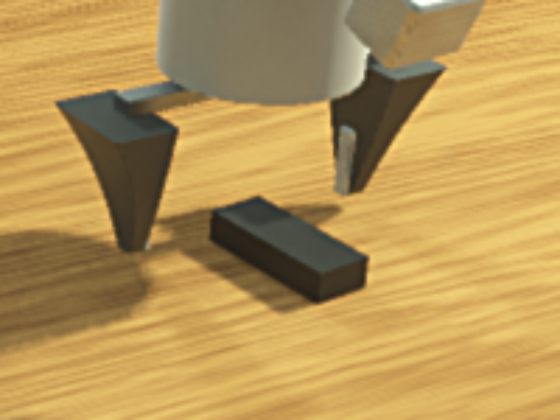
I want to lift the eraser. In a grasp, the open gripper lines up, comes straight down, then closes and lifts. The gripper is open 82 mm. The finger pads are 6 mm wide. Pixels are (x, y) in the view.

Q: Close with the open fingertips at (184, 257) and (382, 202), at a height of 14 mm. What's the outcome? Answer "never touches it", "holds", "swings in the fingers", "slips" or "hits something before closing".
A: never touches it
